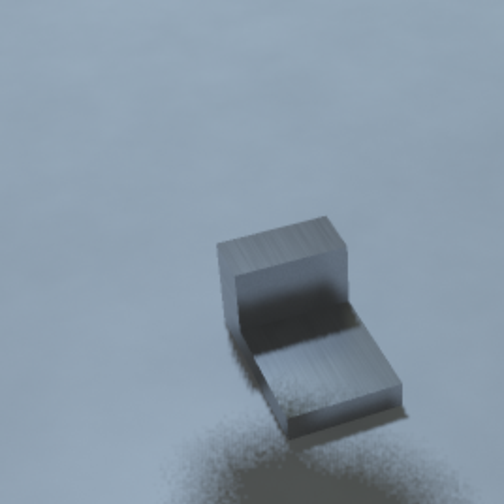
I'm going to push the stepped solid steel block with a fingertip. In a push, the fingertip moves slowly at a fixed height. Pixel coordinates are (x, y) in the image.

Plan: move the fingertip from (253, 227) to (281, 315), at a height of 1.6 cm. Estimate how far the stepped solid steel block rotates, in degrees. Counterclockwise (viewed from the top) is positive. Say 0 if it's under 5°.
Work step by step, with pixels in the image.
In the image, it goes mostly down.
The center of mass is at (298, 317).
The push's line passes left of the center of mass.
Pushing down, left of the center of mass, turns it counterclockwise.
Answer: 21
